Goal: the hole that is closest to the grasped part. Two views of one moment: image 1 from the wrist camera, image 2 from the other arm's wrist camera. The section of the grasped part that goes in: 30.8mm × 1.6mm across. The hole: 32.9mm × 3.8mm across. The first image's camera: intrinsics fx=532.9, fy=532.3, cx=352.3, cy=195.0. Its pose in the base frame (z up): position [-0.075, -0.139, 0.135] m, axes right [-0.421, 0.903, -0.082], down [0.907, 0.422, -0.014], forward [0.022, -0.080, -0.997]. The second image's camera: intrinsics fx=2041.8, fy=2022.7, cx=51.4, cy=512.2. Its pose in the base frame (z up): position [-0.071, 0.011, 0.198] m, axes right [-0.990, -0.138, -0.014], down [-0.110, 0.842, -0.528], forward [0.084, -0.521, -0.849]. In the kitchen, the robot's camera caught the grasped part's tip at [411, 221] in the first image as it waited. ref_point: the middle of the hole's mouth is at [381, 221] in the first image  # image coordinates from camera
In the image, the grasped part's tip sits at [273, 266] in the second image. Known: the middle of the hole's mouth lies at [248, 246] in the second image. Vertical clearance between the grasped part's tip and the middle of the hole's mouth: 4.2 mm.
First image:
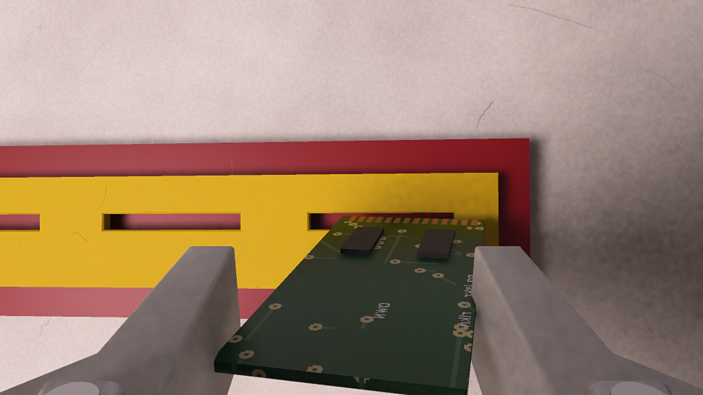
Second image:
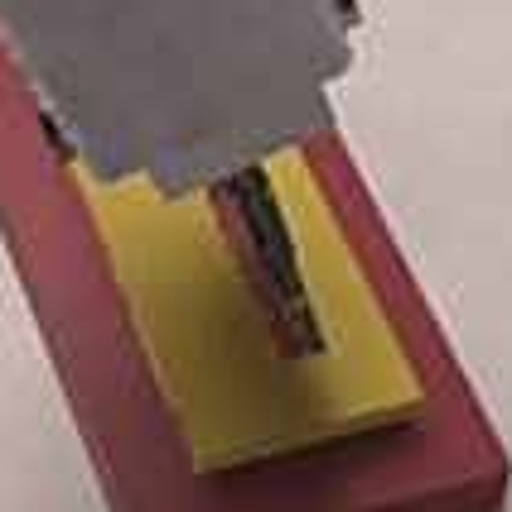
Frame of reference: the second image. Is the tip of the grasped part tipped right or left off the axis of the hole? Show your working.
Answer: Tip at [273, 266]
10 mm back along its center line: [250, 205]
If it were straight, that would be at [280, 208]
The difference has a component of 31.1 px left
At about 9.32 px/mm, that's 31.1 / 9.32 = 3.3 mm
Its rear end leans asin(3.3 / 10) = 19° that way, so its tip points right
=> Right
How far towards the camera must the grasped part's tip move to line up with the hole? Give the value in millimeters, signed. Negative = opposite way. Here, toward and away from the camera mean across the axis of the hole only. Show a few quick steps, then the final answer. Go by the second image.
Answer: Tip at [273, 266], hole at [248, 246]
Gap along the axis ≈ 4.2 mm
Pushed straight in, it lands at [270, 289]
Its miss has a component of 40.5 px closer to the camera
Scale that way ≈ 6.8 px/mm
Offset = 40.5 / 6.8 = 6.0 mm
=> -6.0
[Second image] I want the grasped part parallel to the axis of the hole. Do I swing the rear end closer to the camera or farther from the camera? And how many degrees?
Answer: 3° closer
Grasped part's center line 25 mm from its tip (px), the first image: [388, 266]
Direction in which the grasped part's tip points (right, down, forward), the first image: [0.26, -0.27, 0.93]
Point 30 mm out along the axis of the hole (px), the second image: [268, 60]
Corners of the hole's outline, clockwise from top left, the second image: [185, 148], [215, 140], [316, 351], [284, 359]
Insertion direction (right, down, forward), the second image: [0.01, 0.53, 0.85]
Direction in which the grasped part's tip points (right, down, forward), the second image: [0.34, 0.57, 0.75]
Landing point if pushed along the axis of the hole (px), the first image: [410, 220]
